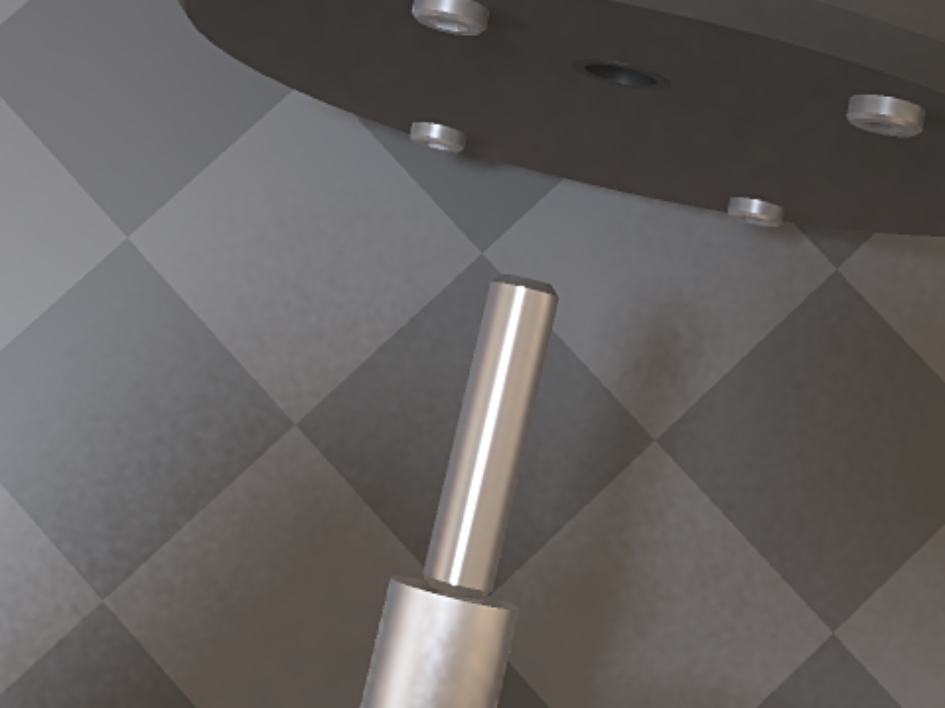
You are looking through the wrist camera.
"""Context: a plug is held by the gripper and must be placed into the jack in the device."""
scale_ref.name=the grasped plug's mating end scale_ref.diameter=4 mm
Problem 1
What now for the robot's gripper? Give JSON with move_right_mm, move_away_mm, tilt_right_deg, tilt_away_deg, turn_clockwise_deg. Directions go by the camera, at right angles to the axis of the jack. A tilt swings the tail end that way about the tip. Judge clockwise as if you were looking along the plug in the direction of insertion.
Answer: {"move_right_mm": 2.6, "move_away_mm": 1.9, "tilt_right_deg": 0, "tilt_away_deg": -2, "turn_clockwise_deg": 0}

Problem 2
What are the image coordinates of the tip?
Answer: (527, 279)

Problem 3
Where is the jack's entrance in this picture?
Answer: (620, 74)

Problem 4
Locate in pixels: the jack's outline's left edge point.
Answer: (584, 66)

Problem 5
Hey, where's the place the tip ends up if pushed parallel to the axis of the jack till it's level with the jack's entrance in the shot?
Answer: (578, 57)

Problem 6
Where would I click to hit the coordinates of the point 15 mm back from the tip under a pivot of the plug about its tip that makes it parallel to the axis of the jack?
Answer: (467, 540)
